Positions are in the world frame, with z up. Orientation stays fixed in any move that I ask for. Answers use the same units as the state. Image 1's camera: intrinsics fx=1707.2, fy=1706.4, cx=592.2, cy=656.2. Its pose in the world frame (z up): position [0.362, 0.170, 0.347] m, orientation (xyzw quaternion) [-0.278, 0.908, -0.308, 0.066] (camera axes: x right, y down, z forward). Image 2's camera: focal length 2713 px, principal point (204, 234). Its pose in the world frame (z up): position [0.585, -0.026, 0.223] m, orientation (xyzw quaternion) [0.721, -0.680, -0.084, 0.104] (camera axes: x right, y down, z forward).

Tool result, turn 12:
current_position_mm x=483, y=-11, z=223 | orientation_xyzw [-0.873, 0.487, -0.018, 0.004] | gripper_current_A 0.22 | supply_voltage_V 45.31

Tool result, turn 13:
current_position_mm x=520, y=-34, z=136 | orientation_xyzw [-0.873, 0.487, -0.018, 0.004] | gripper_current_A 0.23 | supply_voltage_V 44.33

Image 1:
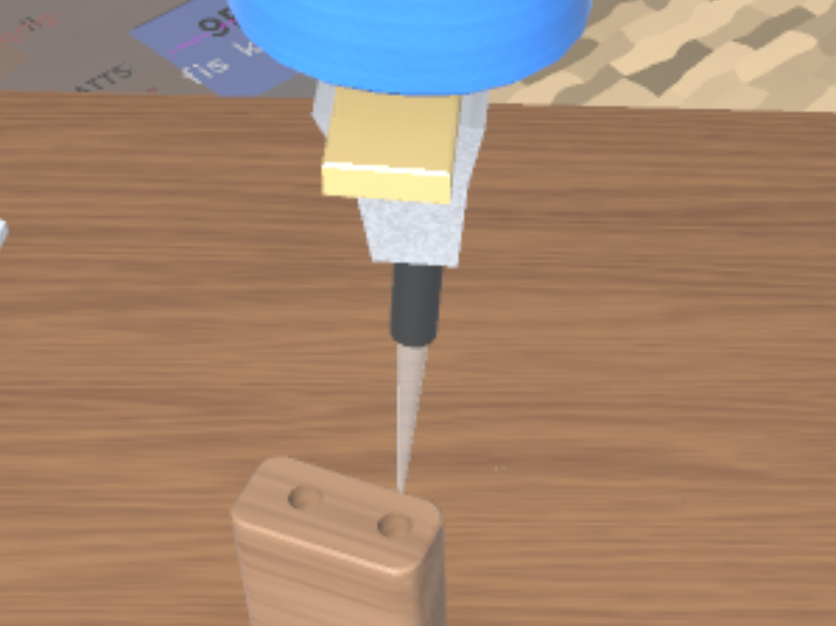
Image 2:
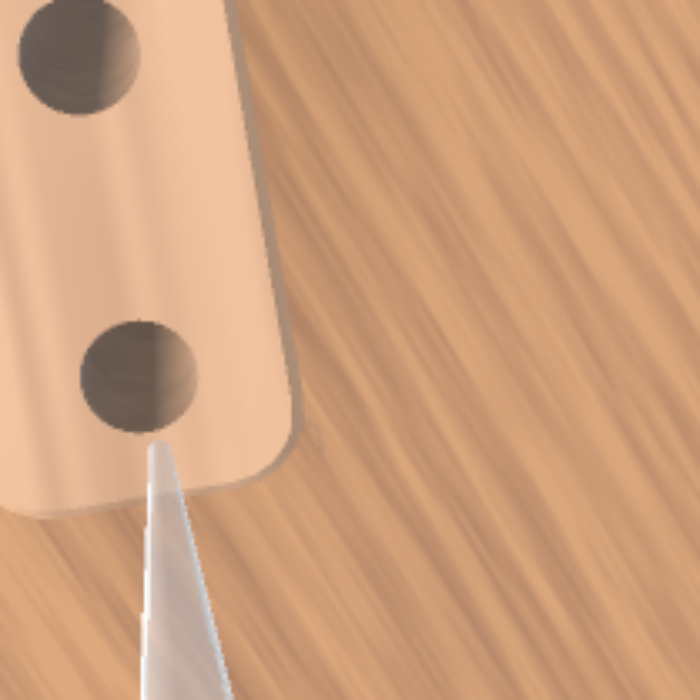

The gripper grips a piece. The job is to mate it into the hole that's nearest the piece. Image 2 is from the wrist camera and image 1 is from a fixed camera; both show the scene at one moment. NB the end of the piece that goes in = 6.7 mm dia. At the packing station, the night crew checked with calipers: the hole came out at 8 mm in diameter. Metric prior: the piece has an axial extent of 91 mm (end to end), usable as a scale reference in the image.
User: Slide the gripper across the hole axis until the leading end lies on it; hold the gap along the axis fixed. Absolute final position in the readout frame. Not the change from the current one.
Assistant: x=521, y=-33, z=136

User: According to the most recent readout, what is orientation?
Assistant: [-0.873, 0.487, -0.018, 0.004]
